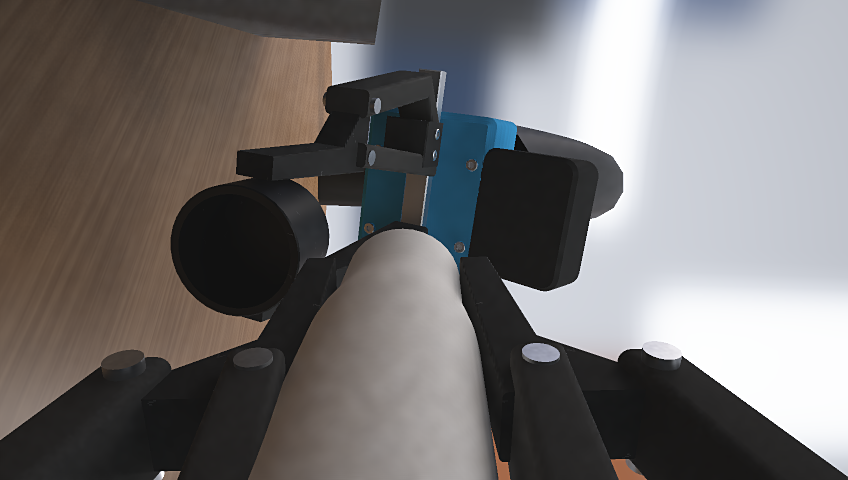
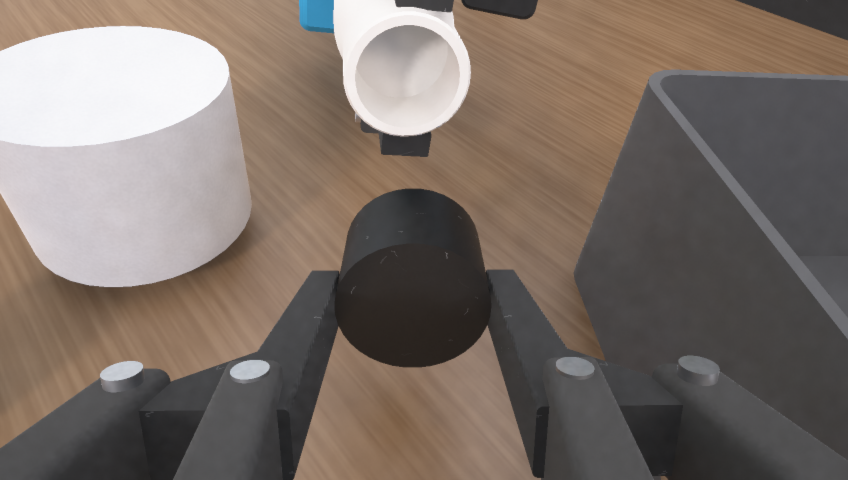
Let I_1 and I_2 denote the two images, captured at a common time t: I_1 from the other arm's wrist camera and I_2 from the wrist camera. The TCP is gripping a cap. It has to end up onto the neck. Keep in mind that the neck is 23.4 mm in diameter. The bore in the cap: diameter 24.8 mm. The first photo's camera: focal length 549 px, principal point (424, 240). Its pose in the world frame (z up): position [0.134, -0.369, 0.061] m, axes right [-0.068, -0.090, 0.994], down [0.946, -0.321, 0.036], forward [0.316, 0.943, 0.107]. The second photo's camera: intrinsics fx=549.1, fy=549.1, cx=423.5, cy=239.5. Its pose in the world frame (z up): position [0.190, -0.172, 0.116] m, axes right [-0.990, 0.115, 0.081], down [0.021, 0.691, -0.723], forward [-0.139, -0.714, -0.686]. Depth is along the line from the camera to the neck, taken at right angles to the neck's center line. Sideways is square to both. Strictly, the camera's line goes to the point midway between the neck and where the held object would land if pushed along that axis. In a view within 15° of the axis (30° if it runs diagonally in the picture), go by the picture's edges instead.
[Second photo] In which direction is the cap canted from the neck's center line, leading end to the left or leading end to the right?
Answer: Right

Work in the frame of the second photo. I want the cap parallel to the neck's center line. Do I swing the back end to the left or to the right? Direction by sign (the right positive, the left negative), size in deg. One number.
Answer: 5

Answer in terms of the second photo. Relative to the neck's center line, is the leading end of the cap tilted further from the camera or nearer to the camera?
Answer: Further

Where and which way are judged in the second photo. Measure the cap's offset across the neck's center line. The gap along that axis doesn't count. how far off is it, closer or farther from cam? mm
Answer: farther, 35.9 mm

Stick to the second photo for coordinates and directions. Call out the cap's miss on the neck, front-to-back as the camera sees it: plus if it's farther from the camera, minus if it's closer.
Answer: +35.9 mm
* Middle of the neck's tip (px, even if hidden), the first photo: (403, 281)
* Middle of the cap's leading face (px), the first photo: (233, 252)
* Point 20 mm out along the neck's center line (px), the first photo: (408, 249)
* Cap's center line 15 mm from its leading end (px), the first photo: (262, 238)
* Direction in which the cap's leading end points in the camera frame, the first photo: [-0.12, 0.20, -0.97]
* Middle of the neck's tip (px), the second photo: (408, 79)
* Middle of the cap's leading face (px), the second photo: (412, 247)
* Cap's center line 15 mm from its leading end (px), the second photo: (413, 288)
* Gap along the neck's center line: 3.4 mm
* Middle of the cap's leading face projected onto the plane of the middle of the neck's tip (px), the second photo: (411, 238)
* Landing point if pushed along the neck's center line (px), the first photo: (228, 257)
